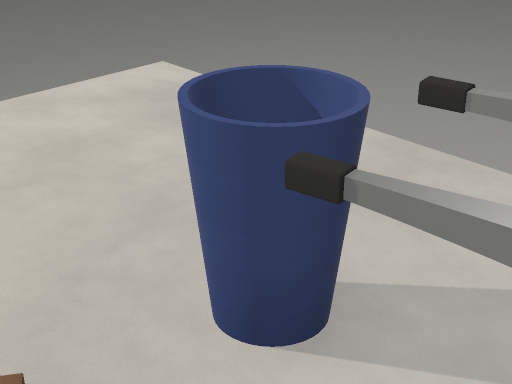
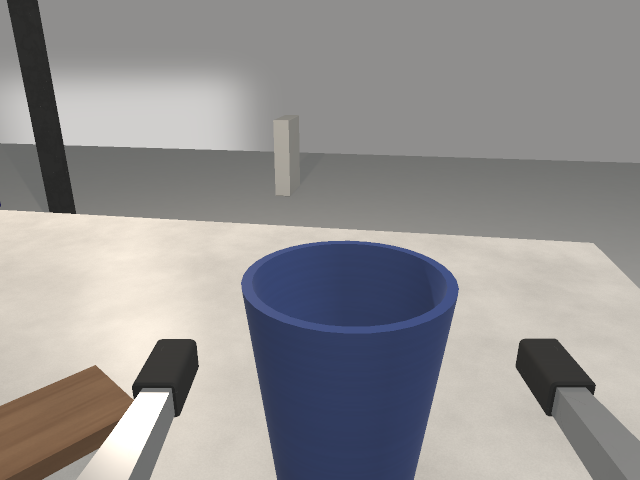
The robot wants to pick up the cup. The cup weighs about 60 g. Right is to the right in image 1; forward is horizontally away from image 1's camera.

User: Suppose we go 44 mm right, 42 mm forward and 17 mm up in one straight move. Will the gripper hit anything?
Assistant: No
